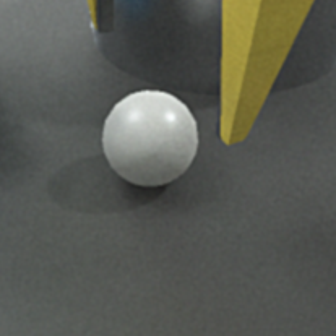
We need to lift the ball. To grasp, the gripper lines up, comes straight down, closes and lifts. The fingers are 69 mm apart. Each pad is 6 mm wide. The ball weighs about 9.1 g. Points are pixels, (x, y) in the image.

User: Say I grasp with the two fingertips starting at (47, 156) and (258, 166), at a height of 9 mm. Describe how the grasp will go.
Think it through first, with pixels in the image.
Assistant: Way in: clear.
The fingers overlap it by 22 mm from their tips.
Width at the pads: 29 mm
Once gripped, the pads press on it head-on.
Weight: about 9.1 g
Center of mass: (149, 138), 4 mm horizontally from the middle of where it's gripped
The pads can hold that.
Answer: It's held firmly, and lifts cleanly.
